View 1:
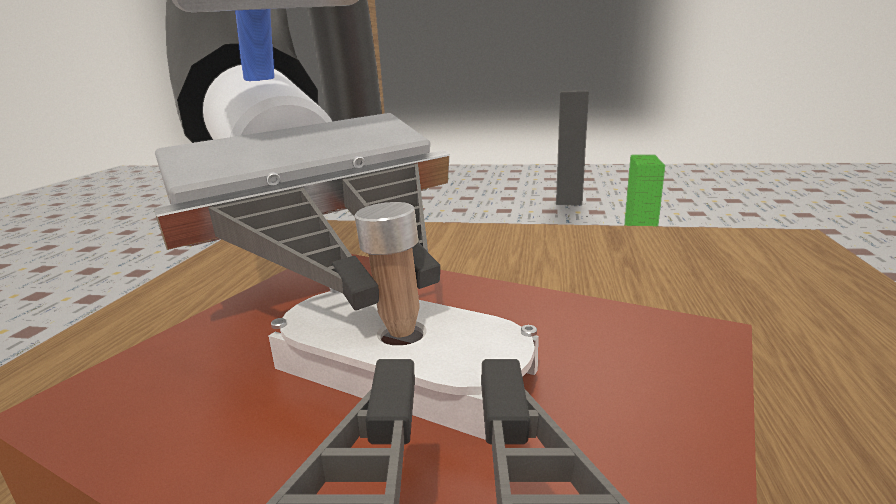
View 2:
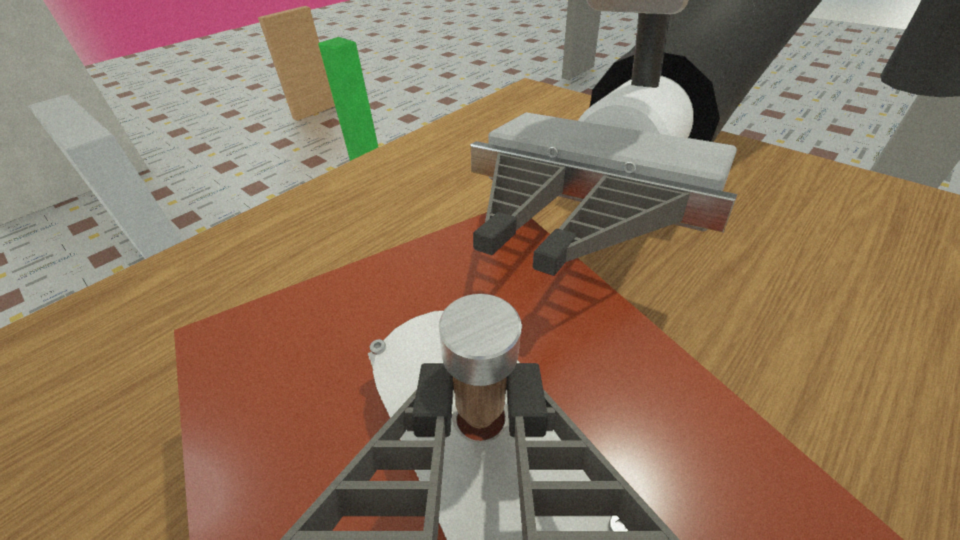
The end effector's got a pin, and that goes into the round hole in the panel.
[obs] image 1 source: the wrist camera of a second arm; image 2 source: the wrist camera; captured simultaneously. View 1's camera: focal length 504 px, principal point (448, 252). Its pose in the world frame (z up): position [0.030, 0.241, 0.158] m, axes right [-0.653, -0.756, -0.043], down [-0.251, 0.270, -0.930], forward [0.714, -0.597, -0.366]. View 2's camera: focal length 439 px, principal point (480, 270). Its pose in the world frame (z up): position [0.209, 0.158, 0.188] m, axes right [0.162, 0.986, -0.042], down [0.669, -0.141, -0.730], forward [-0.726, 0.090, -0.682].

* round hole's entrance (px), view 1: (401, 332)
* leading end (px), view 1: (402, 330)
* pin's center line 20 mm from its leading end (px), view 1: (393, 273)
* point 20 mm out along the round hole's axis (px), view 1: (396, 275)
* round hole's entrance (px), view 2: (480, 414)
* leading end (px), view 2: (480, 414)
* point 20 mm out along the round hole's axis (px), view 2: (477, 373)
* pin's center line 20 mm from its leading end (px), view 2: (480, 375)
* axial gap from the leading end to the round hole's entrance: 0.4 mm
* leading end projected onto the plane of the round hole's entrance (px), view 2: (480, 415)
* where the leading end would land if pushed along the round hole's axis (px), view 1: (402, 331)
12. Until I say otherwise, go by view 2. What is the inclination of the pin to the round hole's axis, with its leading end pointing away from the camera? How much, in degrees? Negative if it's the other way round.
2
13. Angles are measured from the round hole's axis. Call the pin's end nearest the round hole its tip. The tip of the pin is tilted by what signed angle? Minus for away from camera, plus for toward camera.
-2°
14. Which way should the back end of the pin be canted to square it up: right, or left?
It should be canted left.
